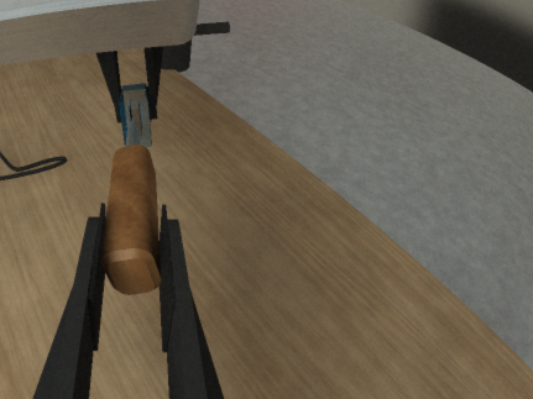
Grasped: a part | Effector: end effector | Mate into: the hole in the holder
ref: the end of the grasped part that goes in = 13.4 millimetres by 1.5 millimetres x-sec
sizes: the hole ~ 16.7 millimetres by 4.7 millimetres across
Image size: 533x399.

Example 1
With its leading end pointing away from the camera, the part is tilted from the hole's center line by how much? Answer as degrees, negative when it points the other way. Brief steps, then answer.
If it were straight, the part would be seen about 21° from end-on
It's seen about 28° from end-on
Its rear end leans 28 - 21 = 7° away from the camera, so its leading end points towards the camera
Answer: -7

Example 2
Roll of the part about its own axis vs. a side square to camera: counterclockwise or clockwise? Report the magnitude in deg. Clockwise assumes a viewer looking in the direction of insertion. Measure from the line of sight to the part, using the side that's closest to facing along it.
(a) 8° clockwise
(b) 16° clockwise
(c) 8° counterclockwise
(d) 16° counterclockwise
d

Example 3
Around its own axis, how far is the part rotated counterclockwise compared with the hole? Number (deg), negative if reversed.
8

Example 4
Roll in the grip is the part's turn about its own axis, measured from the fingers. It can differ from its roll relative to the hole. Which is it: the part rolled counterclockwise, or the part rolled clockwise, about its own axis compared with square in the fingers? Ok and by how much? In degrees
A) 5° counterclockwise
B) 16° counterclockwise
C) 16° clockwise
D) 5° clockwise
B

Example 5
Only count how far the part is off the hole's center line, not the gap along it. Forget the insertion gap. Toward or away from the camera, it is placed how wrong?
Too much toward the camera

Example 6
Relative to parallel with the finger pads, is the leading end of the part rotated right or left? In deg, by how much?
0°
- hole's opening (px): x=135, y=124
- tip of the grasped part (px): x=136, y=128
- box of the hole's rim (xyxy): [129, 108, 142, 140]
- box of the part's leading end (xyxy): [132, 117, 139, 139]
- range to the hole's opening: 18.5 cm
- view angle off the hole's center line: 20°
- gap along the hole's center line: 11.7 mm
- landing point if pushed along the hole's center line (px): x=136, y=120
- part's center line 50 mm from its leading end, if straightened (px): x=134, y=179
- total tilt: 7°
